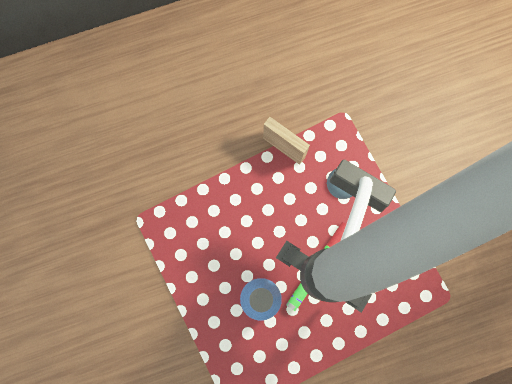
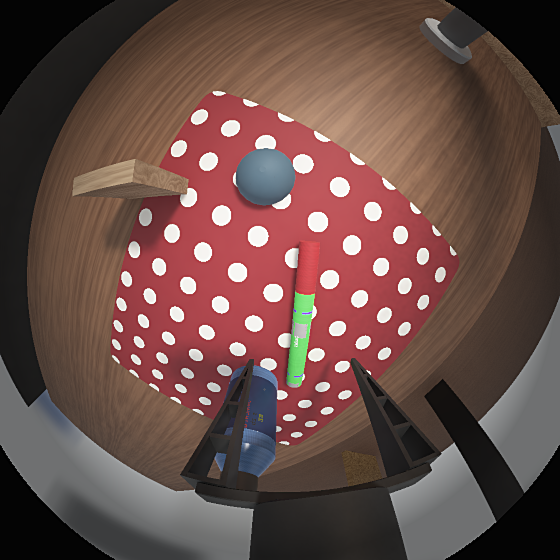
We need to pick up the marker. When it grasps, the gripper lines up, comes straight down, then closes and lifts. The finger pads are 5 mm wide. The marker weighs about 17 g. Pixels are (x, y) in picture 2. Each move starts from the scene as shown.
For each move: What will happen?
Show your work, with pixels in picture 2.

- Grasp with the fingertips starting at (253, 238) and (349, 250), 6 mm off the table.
Way in: clear.
The fingers overlap it by 10 mm from their tips.
Width at the pads: 16 mm
Once gripped, the pads press on it head-on.
Weight: about 17 g
Center of mass: (301, 323), 67 mm horizontally from the middle of where it's gripped
The pads can hold that.
Answer: It's held firmly, and lifts cleanly.

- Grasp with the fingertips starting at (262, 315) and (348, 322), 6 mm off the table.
Way in: clear.
The fingers overlap it by 10 mm from their tips.
Width at the pads: 15 mm
Once gripped, the pads press on it head-on.
Weight: about 17 g
Center of mass: (301, 323), 4 mm horizontally from the middle of where it's gripped
The pads can hold that.
Answer: It's held firmly, and lifts cleanly.
